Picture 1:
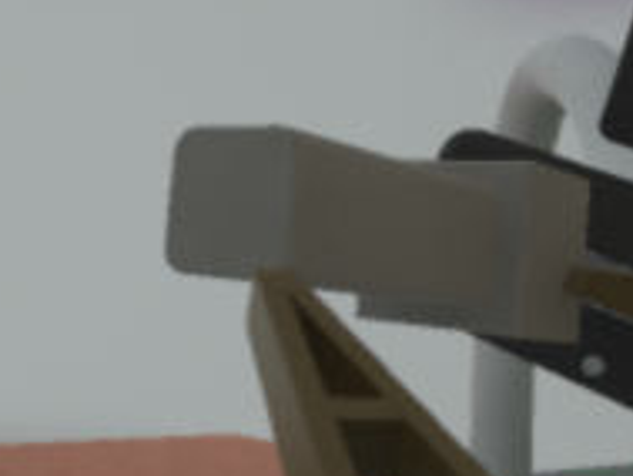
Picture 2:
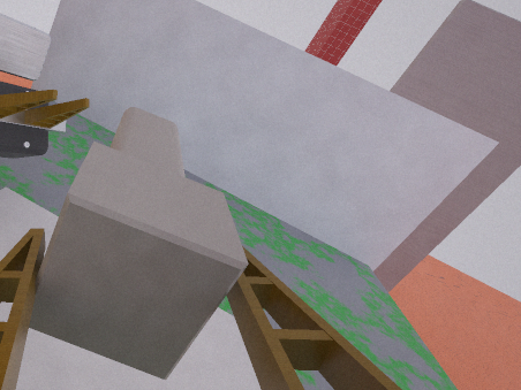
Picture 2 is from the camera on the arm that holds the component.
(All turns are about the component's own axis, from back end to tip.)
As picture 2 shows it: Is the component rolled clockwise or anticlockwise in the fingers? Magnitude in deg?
19 degrees clockwise

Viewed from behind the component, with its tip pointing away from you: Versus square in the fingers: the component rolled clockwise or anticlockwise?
clockwise

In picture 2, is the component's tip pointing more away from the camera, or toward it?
away

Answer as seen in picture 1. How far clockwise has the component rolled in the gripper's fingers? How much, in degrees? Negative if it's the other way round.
-19
